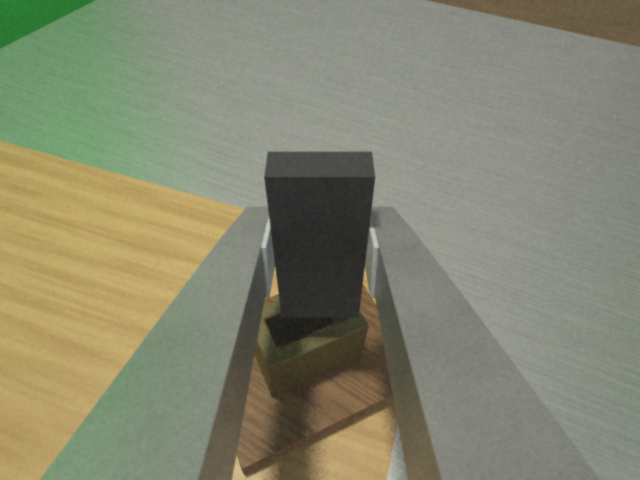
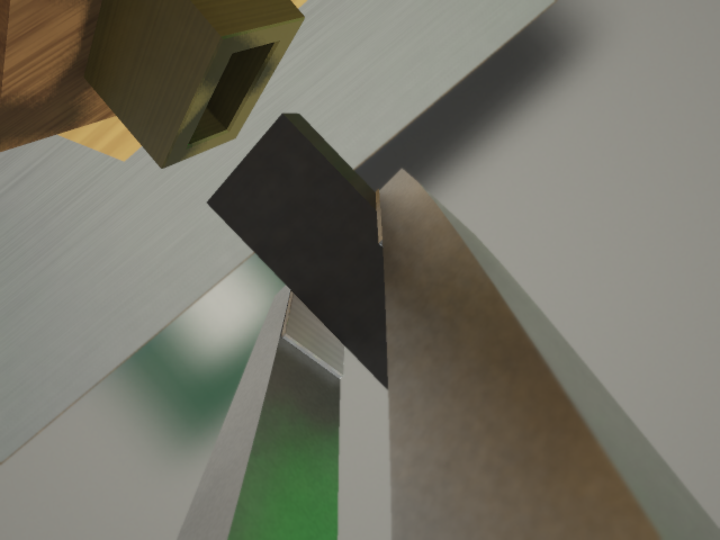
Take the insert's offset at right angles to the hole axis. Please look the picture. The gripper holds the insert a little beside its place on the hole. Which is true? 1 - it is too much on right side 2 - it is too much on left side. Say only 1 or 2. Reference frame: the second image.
2
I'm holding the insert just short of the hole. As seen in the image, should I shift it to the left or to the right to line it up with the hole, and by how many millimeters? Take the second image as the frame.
To the right, 5.1 mm
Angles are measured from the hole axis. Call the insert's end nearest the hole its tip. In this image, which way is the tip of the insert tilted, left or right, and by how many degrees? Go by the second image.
Left, 4 degrees
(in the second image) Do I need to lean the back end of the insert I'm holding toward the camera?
Yes.
